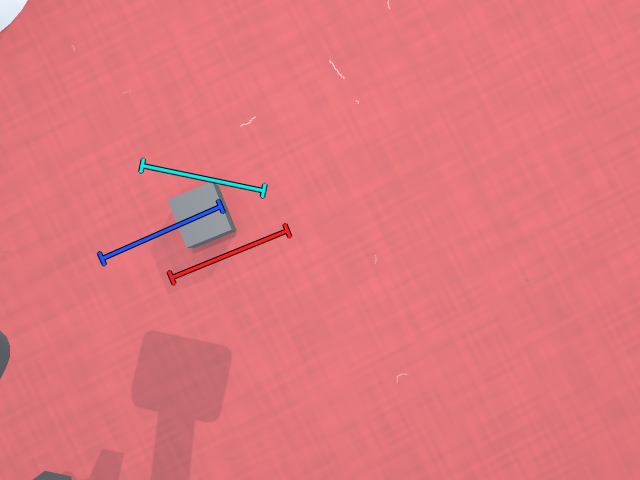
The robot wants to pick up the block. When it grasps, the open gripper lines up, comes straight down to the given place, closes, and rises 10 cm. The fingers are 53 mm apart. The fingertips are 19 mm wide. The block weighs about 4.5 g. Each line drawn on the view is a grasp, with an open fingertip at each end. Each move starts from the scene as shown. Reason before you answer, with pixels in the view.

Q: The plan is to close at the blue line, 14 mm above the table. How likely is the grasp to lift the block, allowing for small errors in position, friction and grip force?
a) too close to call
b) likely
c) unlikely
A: Open fingertips: (101, 258) and (220, 206)
Way in: clear.
Between the pads: nothing. They close 3 mm short of it.
Answer: c

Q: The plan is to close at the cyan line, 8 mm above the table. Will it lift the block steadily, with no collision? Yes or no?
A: Open fingertips: (142, 165) and (263, 190)
Way in: clear.
The fingers overlap it by 4 mm from their tips.
They meet a corner or a slope.
That's too steep for friction to hold.
Answer: No
